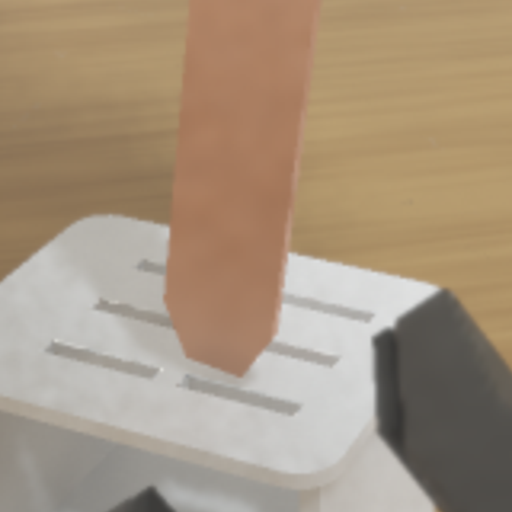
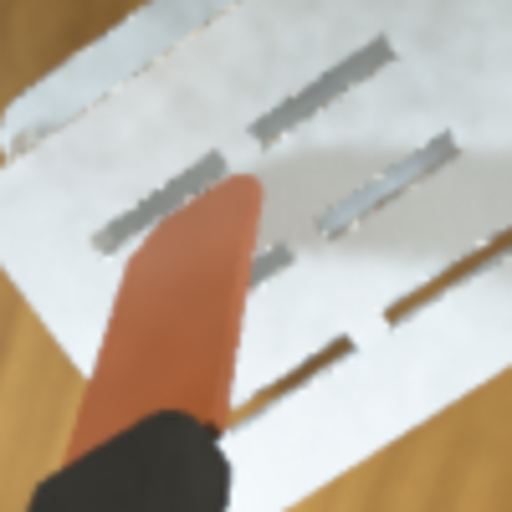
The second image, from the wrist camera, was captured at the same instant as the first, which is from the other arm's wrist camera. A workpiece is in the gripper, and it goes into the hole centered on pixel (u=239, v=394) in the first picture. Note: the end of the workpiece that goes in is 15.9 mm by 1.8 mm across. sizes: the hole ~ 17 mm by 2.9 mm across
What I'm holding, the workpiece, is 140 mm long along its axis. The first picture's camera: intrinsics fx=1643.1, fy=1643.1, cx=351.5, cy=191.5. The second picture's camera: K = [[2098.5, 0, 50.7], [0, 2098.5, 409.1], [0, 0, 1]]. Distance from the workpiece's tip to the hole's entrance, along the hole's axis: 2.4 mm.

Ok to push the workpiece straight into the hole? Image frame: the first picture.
Not yet. Tilt the workpiece's back end 7 deg left and 3 deg to the far side, pivoting on its tip. Move the workpiece 3.2 mm right and 3.4 mm to the near side. Then push it straight in.

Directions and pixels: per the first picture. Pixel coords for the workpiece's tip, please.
(215, 366)

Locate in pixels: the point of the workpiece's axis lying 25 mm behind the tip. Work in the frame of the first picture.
(232, 205)

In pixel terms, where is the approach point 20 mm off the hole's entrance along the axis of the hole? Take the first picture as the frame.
(236, 262)

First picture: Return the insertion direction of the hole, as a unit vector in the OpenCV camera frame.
[-0.01, 0.89, 0.46]

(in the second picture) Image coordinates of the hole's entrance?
(158, 205)

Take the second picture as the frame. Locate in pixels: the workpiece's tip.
(201, 198)

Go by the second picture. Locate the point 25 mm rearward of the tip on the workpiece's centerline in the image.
(181, 281)

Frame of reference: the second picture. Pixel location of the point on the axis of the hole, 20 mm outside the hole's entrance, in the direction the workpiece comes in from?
(161, 255)

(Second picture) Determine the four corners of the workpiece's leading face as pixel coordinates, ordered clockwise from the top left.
(167, 216), (230, 174), (235, 181), (171, 222)

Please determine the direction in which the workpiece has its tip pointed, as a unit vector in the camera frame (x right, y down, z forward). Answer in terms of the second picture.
[0.14, -0.41, 0.90]

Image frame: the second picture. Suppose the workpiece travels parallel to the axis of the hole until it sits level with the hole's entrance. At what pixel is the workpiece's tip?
(200, 193)

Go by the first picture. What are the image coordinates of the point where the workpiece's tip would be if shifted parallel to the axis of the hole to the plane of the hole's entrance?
(215, 381)
